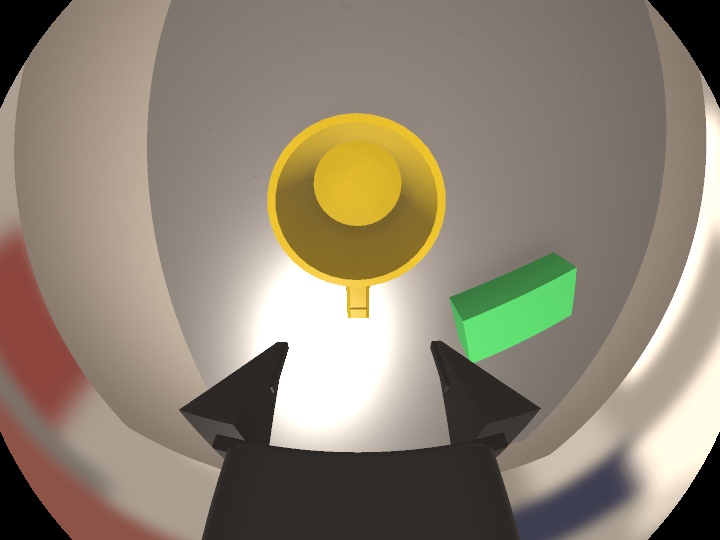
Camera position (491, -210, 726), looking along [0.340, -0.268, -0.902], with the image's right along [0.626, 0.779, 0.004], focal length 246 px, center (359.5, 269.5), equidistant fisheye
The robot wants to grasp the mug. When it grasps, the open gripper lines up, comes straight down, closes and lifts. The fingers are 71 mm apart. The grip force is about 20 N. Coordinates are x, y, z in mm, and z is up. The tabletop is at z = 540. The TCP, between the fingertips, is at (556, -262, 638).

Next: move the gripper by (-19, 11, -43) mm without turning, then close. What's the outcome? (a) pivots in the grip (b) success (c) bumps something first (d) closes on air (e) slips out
b

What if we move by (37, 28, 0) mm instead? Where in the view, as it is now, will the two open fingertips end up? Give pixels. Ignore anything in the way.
(377, 361) and (498, 351)

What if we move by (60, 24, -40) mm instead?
(390, 339) and (481, 333)
